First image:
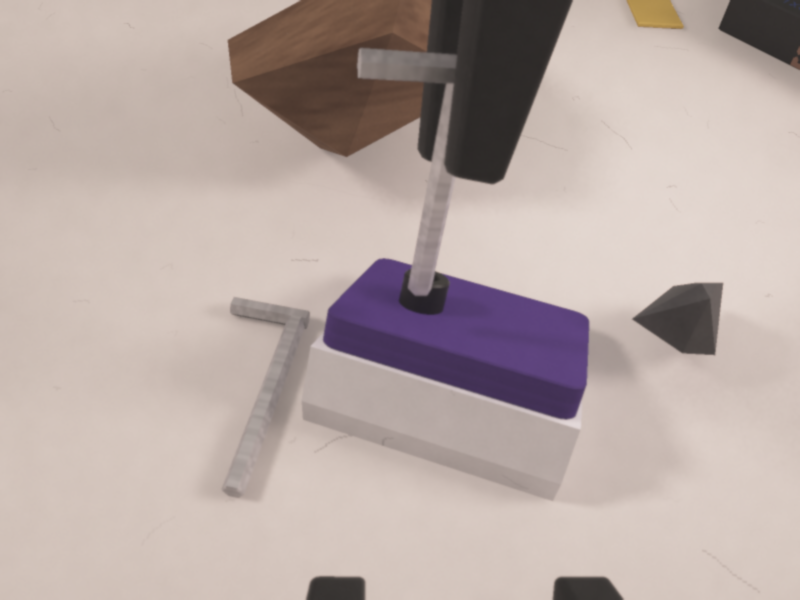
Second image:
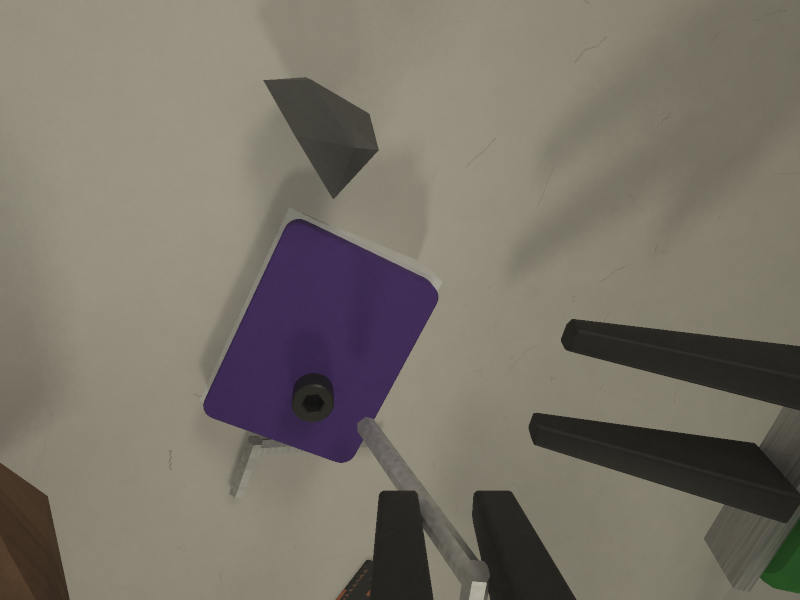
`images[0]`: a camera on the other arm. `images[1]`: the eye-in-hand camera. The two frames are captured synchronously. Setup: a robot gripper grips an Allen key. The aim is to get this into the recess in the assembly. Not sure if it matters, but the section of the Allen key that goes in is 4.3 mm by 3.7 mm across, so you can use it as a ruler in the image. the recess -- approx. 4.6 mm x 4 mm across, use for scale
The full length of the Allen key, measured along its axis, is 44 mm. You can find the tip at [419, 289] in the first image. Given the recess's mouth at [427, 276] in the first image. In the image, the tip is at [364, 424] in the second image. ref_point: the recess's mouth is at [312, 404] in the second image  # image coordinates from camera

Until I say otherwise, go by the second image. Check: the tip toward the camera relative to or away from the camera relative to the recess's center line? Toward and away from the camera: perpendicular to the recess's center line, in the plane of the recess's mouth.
away
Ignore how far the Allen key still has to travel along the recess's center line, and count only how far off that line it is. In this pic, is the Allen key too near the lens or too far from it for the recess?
Too far
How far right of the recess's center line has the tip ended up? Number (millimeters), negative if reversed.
10.9
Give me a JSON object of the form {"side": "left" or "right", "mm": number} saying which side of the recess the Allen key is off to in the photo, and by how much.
{"side": "right", "mm": 10.9}
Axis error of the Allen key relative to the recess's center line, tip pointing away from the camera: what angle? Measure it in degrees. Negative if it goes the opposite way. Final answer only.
-8
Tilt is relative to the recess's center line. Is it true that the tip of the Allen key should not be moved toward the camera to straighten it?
Yes
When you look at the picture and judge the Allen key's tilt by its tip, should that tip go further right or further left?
The tip should go further right.
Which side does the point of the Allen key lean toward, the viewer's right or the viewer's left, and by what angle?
The viewer's left, 19°
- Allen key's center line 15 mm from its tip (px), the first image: [432, 223]
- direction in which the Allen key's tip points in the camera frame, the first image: [-0.13, 0.72, 0.68]
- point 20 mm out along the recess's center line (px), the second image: [311, 457]
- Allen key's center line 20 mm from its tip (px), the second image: [407, 484]
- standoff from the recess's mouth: 1.7 mm
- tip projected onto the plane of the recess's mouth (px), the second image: [364, 420]
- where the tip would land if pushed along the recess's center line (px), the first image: [417, 297]
